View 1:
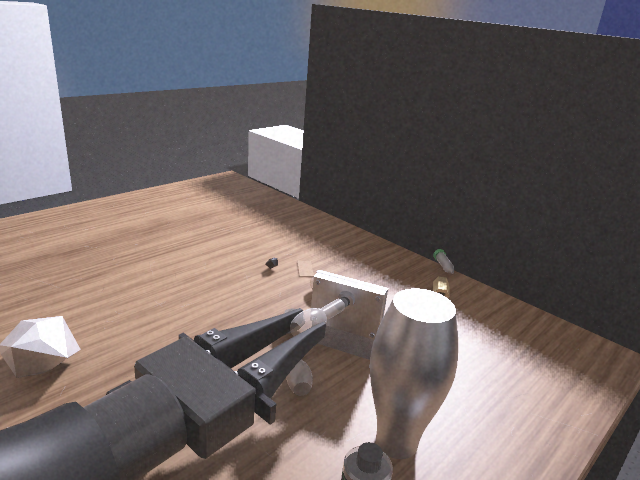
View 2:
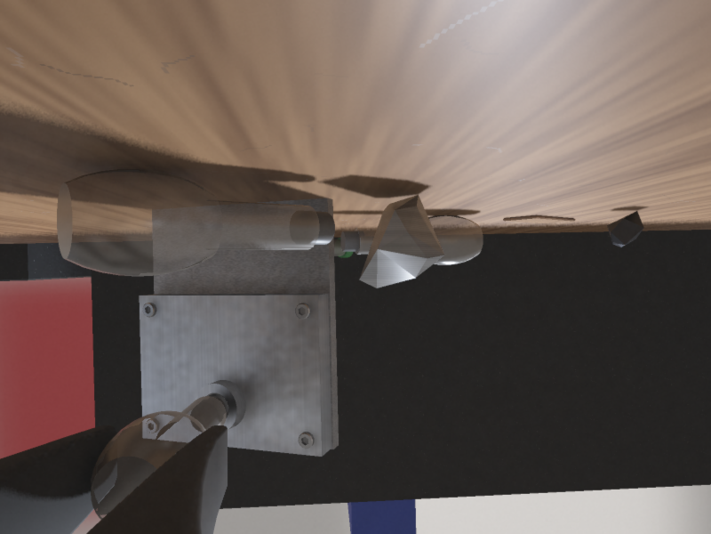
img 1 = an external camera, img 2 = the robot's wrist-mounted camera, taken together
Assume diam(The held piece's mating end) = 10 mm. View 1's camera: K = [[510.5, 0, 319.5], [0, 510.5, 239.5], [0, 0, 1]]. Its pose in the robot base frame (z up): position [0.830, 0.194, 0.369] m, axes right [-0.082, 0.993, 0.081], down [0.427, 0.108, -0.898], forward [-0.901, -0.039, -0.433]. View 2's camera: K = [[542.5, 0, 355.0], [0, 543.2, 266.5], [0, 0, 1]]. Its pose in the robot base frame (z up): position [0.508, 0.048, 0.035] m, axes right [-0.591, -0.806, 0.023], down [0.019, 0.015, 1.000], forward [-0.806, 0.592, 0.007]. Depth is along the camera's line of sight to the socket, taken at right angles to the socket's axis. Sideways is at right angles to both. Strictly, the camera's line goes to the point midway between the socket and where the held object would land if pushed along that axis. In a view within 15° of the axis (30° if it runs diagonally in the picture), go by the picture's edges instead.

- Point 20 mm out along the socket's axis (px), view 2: (180, 424)
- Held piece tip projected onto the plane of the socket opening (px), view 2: (215, 408)
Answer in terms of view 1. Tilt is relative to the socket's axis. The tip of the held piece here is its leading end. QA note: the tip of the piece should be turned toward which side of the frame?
Left
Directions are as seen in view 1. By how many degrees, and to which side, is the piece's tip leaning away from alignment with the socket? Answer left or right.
18 degrees, right
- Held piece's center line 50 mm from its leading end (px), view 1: (312, 321)
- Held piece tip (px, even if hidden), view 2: (212, 409)
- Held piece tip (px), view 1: (344, 302)
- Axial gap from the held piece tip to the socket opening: 1.7 mm
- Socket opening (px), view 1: (344, 301)
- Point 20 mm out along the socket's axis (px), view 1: (338, 311)
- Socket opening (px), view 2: (215, 408)
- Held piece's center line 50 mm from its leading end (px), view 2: (163, 459)
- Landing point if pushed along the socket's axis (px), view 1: (345, 301)
